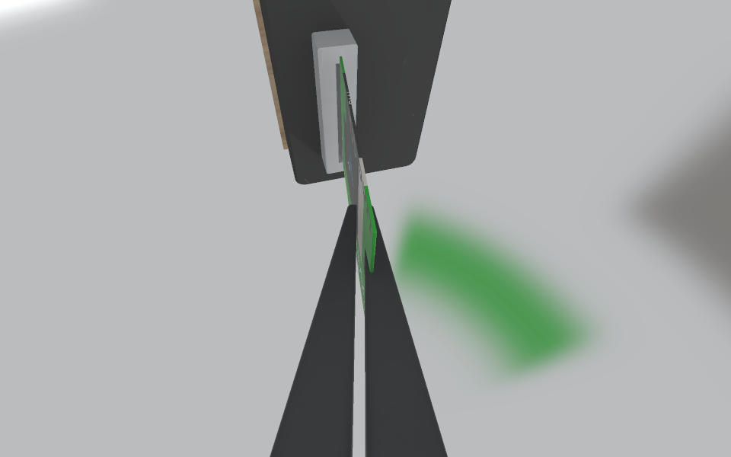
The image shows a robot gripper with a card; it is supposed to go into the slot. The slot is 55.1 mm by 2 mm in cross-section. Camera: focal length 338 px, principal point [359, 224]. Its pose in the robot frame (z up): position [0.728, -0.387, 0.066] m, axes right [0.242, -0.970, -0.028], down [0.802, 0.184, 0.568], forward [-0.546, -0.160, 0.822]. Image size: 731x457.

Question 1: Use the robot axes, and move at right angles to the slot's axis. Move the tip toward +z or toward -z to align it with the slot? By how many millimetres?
+z, 5.5 mm
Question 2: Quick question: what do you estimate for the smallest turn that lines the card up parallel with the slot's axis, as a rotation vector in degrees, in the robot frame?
[0, -4, -8]
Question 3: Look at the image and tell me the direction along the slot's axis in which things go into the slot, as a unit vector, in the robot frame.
[-1.00, 0.02, 0.00]
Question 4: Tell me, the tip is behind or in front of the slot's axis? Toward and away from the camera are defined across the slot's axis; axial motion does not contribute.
in front
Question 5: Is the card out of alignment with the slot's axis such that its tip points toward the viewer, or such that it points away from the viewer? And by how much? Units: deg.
away, 7°
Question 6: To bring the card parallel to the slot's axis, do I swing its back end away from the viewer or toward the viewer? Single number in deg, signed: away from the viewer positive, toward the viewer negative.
7
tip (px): [342, 117]
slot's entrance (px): [339, 120]
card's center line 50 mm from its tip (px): [355, 199]
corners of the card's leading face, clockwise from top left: [339, 59], [341, 59], [344, 162], [342, 162]
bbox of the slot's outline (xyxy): [336, 64, 342, 162]
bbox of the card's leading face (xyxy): [339, 59, 344, 162]
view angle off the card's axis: 34°
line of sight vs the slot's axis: 40°
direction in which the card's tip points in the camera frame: [-0.12, -0.77, 0.62]
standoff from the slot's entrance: 5.1 mm
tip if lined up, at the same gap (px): [342, 127]
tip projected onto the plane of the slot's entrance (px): [339, 110]
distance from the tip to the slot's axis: 5.5 mm
